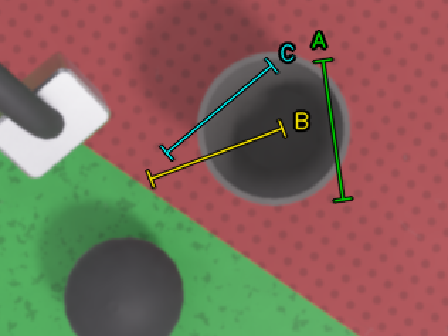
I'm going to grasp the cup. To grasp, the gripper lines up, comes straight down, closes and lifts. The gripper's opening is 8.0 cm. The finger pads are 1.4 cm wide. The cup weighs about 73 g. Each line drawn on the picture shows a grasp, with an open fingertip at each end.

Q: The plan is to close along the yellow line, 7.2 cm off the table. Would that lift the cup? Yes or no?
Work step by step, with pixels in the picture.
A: Open fingertips: (150, 178) and (282, 128)
Way in: clear.
The fingers overlap it by 2.1 cm from their tips.
Width at the pads: 0.6 cm
Once gripped, the pads press on it about 15° from head-on.
Weight: about 73 g
Center of mass: (276, 129), 3.9 cm horizontally from the middle of where it's gripped
The pads can hold that.
Answer: Yes
